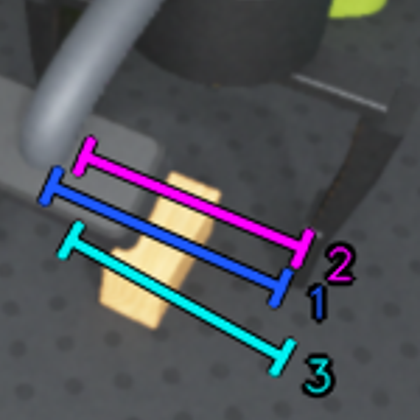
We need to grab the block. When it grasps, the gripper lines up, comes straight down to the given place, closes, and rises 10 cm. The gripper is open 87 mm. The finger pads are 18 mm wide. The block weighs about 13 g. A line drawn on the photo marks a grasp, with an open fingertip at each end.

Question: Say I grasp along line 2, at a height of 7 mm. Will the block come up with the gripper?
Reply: Yes
